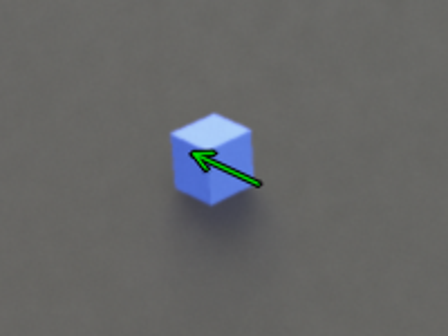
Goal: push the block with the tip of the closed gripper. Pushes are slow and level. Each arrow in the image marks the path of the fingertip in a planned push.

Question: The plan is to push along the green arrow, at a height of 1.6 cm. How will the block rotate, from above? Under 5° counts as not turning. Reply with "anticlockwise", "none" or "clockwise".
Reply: clockwise
